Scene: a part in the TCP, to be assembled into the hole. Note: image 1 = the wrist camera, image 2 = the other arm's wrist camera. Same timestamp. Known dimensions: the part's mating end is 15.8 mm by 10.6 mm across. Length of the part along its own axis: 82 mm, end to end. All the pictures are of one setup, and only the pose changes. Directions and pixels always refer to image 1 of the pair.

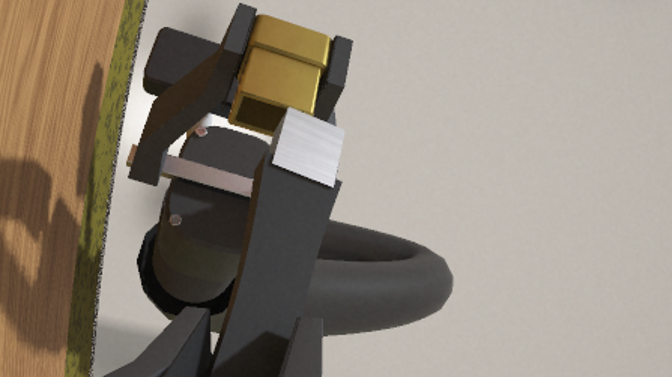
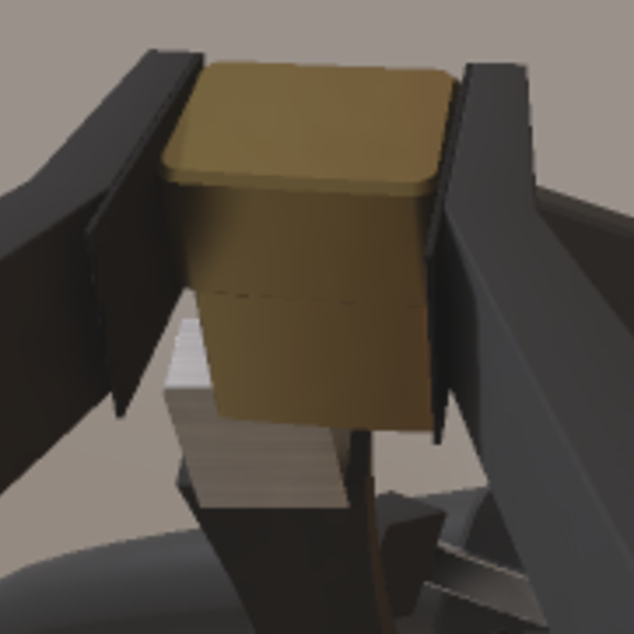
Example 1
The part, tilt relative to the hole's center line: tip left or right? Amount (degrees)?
Right, 3.2°

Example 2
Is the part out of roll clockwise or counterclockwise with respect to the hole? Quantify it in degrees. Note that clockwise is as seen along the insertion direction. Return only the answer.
Clockwise, 3.5°

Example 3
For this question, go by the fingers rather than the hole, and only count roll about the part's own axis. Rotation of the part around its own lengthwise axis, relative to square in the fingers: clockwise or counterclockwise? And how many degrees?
Clockwise, 24.7°

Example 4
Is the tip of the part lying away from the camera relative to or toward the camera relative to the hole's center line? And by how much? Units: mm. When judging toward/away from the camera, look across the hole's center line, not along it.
Toward, 3.6 mm
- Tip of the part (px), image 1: (309, 129)
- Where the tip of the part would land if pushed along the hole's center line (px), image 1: (311, 119)
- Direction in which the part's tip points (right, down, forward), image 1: [0.15, -0.81, 0.57]

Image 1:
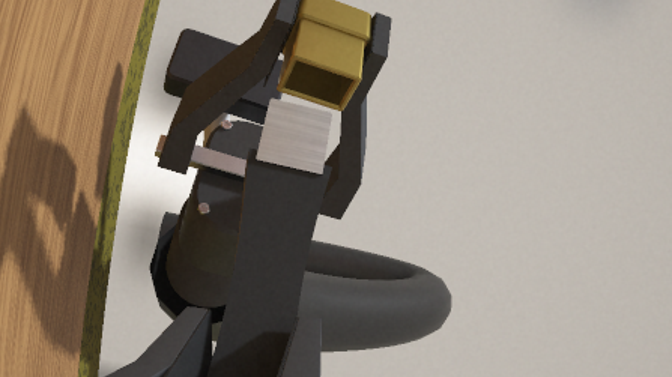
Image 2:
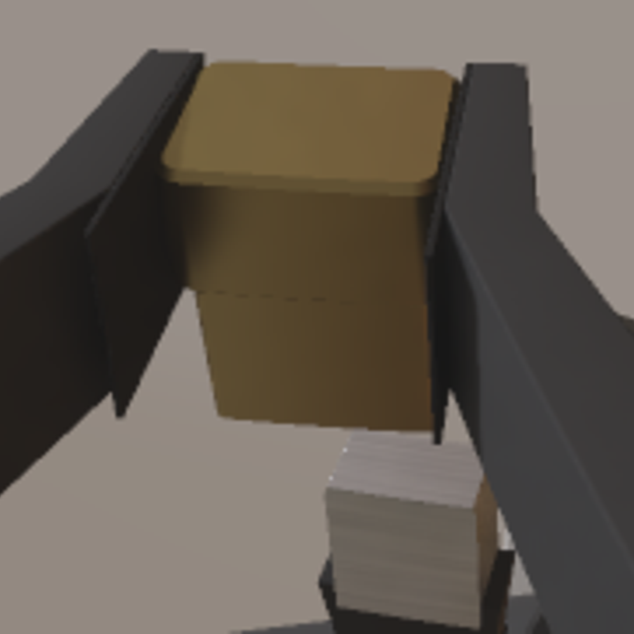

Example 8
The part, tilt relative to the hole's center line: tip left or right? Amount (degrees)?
Right, 1.0°

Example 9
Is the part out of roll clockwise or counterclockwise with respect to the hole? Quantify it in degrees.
Counterclockwise, 7.3°

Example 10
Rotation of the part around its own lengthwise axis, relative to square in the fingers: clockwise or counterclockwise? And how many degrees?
Clockwise, 14.3°

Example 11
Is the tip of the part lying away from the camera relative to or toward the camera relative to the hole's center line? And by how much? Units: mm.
Toward, 6.1 mm
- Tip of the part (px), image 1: (297, 116)
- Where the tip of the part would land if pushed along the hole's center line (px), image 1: (307, 67)
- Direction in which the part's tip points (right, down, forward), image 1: [0.11, -0.86, 0.50]

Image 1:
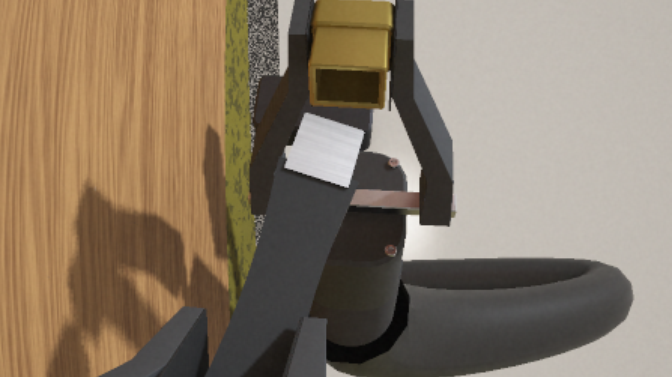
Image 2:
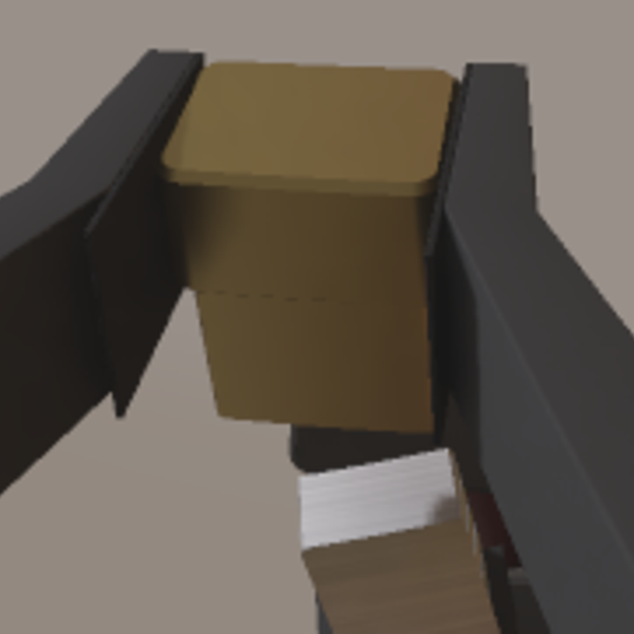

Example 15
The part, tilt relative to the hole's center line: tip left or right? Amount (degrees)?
Right, 9.1°

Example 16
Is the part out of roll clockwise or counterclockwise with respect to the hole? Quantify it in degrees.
Clockwise, 12.0°

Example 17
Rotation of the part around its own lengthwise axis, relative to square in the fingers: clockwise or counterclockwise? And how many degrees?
Clockwise, 11.9°

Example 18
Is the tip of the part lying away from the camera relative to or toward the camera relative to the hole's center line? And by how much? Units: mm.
Away, 5.1 mm
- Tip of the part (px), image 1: (331, 133)
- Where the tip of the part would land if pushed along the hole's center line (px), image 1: (335, 100)
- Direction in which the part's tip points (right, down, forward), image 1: [0.23, -0.79, 0.57]

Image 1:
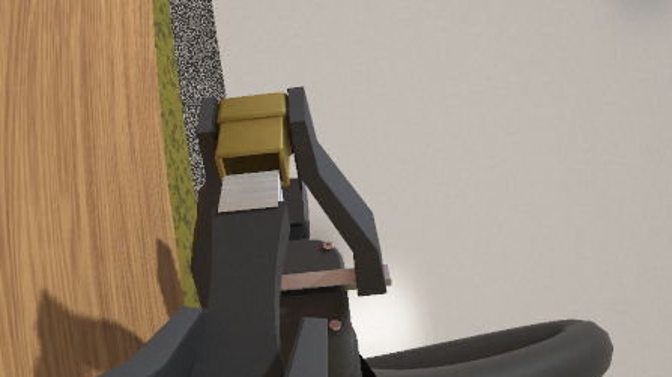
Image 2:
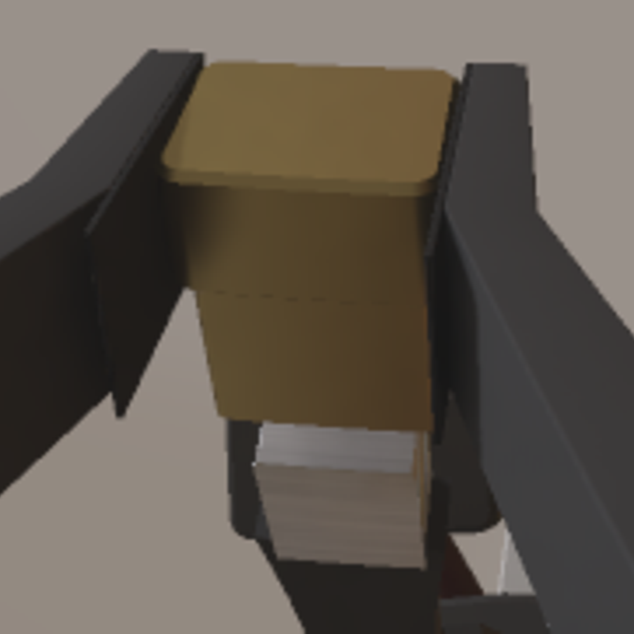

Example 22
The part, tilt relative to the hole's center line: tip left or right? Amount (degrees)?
Right, 1.0°

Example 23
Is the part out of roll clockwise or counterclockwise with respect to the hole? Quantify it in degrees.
Clockwise, 0.8°

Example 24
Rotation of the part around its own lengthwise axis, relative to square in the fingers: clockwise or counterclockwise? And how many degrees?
Counterclockwise, 5.6°

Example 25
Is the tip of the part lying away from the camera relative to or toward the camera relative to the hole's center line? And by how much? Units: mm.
Toward, 2.0 mm
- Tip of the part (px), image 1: (254, 187)
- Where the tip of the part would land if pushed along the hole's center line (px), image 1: (255, 166)
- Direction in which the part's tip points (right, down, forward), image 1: [-0.08, -0.54, 0.84]

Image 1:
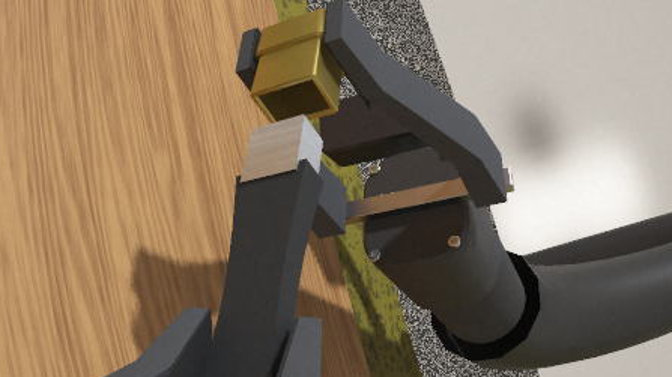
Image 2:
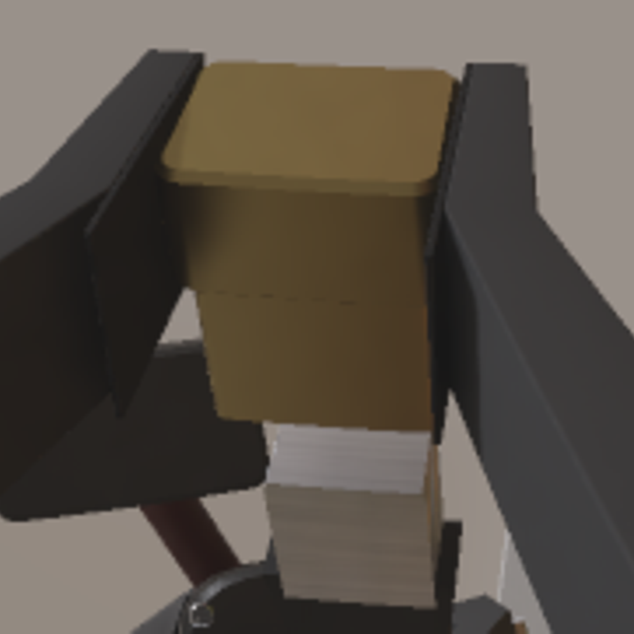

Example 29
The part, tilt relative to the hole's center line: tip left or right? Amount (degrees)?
Right, 0.1°

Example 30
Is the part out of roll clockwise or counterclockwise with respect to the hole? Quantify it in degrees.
0.0°

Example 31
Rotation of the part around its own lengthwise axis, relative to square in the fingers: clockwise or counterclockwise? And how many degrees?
Counterclockwise, 24.7°

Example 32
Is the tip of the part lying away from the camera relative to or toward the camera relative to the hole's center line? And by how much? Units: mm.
Toward, 0.1 mm
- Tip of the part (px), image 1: (287, 133)
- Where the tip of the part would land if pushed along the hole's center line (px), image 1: (293, 103)
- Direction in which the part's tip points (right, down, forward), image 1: [0.07, -0.79, 0.61]
